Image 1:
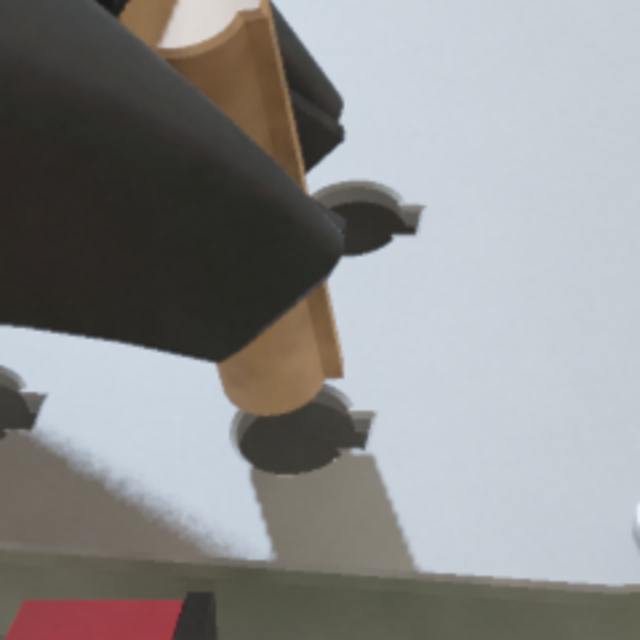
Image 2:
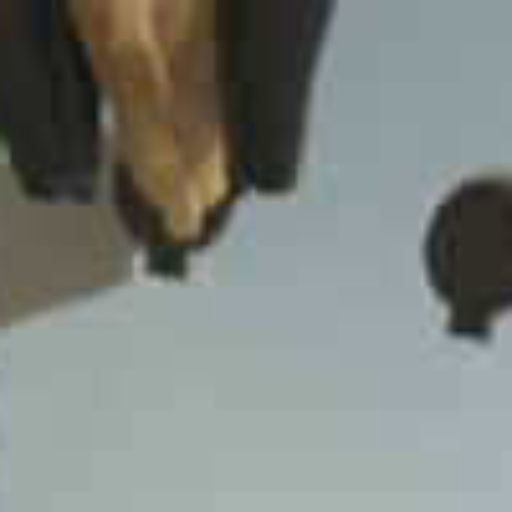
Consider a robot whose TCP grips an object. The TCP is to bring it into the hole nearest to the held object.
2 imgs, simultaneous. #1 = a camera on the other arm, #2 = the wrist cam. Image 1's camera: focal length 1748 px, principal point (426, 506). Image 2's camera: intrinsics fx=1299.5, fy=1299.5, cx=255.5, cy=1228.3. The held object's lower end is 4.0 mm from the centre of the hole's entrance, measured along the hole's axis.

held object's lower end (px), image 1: (275, 379)
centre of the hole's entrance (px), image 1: (293, 426)
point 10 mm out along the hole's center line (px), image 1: (273, 330)
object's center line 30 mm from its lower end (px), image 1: (188, 43)
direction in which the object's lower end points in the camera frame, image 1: [0.10, 0.61, 0.78]
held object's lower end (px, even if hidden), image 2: (183, 149)
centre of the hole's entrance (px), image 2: (172, 182)
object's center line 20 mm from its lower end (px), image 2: (151, 21)
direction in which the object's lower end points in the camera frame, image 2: [0.04, -0.40, 0.92]
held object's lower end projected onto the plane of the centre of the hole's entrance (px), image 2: (187, 168)
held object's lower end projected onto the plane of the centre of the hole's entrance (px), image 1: (283, 416)

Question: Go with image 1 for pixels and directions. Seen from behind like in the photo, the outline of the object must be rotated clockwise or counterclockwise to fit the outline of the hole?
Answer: clockwise

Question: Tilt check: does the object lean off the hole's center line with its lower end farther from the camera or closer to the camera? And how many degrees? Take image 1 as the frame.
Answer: farther, 1 degree

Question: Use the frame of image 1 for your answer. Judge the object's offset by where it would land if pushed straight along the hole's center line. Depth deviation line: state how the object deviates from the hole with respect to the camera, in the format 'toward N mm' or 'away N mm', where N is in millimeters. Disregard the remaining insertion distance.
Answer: away 1.3 mm

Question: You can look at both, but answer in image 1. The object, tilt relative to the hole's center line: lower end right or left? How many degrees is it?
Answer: right, 1 degree

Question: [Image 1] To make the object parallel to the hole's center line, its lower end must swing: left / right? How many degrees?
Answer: left, 1 degree

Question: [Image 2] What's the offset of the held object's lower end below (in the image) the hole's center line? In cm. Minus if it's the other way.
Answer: -0.08
